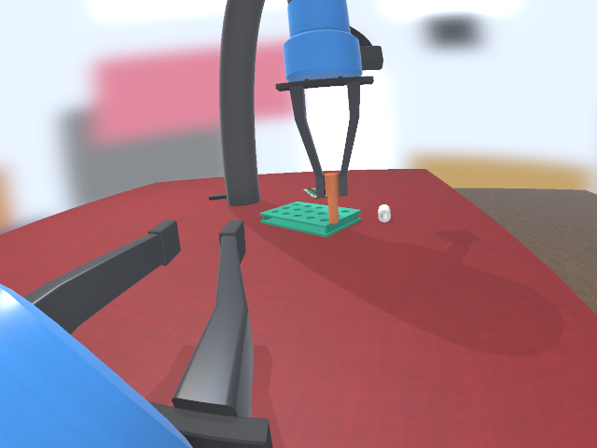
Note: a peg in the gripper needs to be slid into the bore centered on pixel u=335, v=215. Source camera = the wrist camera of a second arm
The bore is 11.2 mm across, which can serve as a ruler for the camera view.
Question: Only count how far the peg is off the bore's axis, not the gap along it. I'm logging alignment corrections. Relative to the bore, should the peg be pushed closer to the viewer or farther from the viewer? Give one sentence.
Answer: It should be pushed farther from the viewer.

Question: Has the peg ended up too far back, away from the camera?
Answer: No

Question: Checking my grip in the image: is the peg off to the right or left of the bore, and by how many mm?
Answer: Left, 2.3 mm
